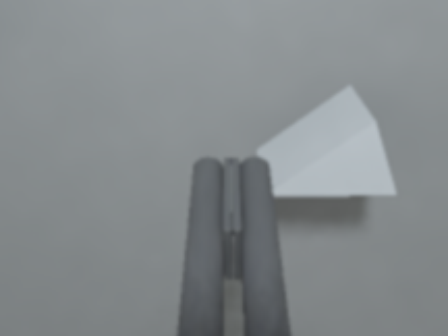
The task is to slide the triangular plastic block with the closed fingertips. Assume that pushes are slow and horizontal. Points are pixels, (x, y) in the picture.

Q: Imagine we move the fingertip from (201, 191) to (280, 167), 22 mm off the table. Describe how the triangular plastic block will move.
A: It slides along with almost no turn.

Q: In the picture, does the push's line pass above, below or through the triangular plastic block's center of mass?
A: Through it
